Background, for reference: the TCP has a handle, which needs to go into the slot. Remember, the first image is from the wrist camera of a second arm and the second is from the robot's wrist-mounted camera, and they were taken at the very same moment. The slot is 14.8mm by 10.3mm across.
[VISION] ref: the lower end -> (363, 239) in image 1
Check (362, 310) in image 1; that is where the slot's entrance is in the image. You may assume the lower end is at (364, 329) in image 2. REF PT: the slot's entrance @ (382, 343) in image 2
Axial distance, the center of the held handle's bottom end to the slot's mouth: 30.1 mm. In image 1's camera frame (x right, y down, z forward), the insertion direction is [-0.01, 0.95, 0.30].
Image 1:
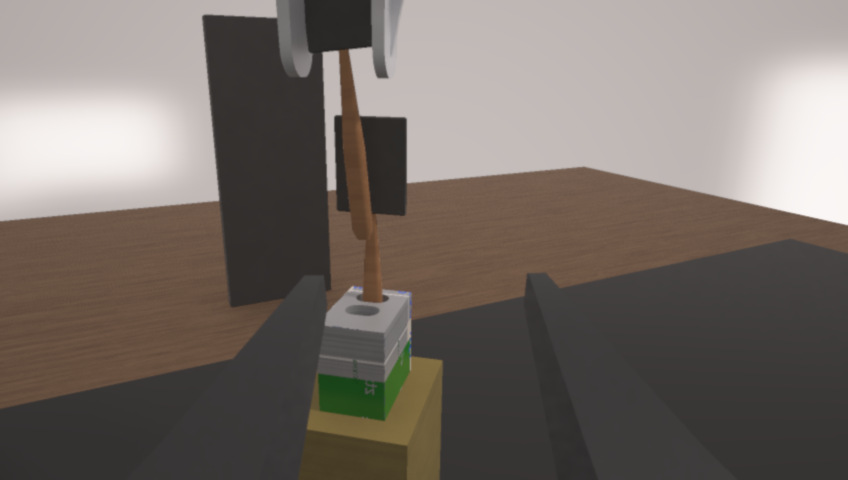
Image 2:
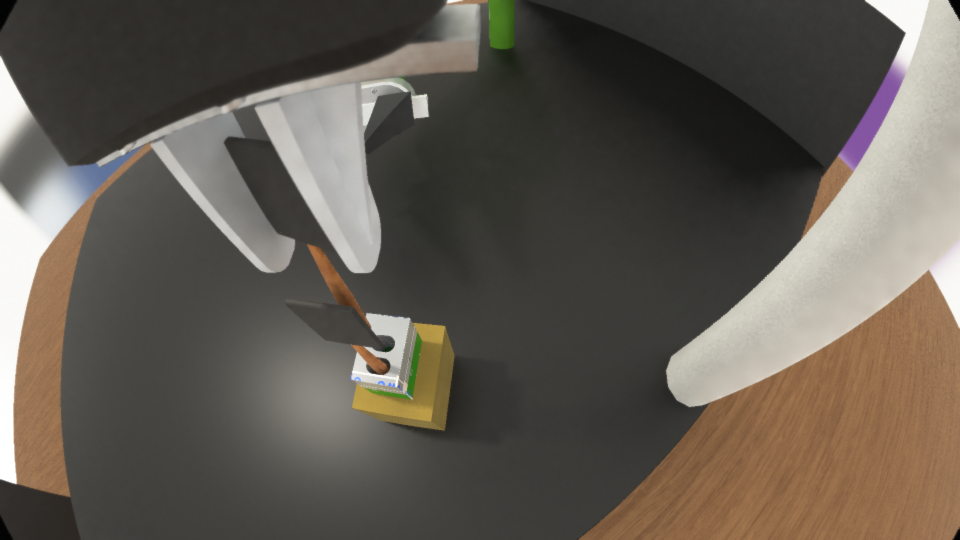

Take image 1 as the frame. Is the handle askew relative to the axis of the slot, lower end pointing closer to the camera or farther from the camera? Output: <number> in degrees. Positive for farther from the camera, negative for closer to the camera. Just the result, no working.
-2
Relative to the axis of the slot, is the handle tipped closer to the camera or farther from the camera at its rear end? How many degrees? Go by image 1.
Farther, 2°
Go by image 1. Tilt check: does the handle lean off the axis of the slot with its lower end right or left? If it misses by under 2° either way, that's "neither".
Right
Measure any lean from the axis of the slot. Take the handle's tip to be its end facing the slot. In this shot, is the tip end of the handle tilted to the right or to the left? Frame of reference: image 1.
It's tilted to the right.
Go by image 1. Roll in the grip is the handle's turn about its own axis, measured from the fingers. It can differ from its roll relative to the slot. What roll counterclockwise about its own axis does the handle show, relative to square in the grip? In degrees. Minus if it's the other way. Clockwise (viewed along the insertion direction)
-16
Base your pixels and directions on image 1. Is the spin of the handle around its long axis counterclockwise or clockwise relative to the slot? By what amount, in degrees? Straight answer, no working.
Clockwise, 11°
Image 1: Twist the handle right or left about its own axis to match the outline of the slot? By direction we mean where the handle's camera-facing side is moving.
Right
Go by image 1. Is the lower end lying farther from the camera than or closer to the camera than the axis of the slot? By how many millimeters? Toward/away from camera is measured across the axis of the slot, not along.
Farther, 3 mm
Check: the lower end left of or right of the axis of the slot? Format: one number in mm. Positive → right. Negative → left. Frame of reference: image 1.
1
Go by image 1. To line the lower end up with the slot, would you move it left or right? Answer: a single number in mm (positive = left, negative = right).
1
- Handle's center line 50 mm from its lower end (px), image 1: (350, 114)
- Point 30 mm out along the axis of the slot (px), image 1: (361, 241)
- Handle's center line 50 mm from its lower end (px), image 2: (333, 279)
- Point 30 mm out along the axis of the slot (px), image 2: (366, 323)
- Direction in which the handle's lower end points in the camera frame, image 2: [-0.07, 0.51, 0.86]
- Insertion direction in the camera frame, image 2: [0.02, 0.52, 0.85]
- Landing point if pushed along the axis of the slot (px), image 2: (381, 349)
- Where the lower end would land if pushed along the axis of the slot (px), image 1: (364, 307)
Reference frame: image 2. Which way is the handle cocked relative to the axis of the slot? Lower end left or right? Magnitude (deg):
Left, 5°
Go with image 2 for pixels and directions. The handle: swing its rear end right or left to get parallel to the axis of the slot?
Left
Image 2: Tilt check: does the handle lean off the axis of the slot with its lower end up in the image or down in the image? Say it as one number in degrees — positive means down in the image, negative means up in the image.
-1
